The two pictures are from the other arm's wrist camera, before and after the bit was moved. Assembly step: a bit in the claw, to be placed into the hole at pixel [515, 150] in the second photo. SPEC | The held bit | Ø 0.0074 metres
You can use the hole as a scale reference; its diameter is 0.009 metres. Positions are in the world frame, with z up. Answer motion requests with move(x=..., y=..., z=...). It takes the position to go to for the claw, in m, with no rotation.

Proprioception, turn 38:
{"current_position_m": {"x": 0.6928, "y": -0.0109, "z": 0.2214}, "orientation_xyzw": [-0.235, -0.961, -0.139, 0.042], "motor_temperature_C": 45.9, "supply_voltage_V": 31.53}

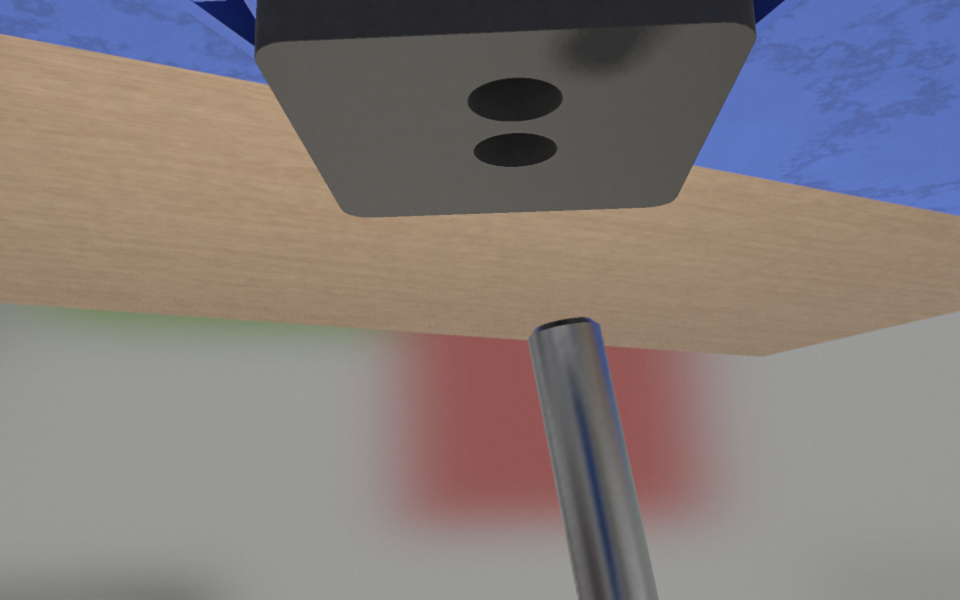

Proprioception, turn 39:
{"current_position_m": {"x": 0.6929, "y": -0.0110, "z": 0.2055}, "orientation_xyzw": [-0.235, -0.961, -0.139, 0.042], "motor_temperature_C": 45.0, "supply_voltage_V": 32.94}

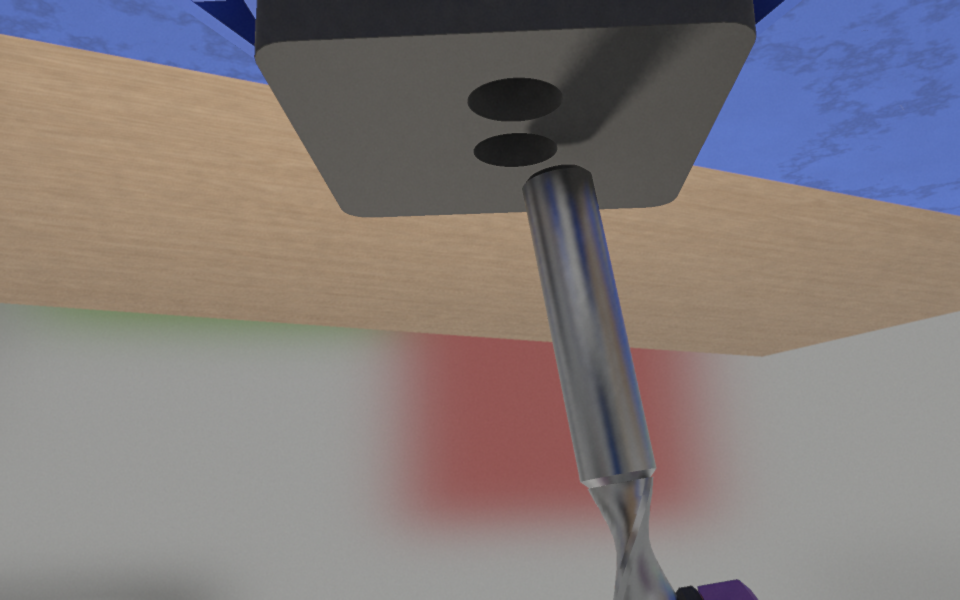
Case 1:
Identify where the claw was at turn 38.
{"x": 0.6928, "y": -0.0109, "z": 0.2214}
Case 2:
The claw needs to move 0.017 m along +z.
move(x=0.6929, y=-0.0110, z=0.2225)
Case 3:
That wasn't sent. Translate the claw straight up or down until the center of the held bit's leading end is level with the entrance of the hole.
move(x=0.6929, y=-0.0110, z=0.2021)
